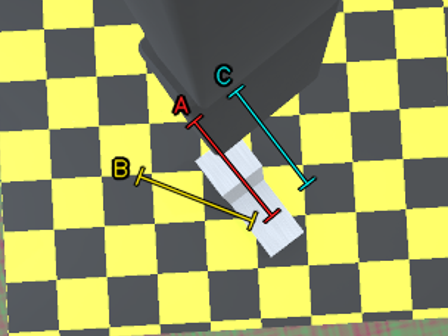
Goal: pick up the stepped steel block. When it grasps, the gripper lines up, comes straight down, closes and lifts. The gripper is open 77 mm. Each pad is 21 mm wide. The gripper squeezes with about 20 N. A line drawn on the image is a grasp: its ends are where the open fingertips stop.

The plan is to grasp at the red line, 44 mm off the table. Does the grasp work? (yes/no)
yes
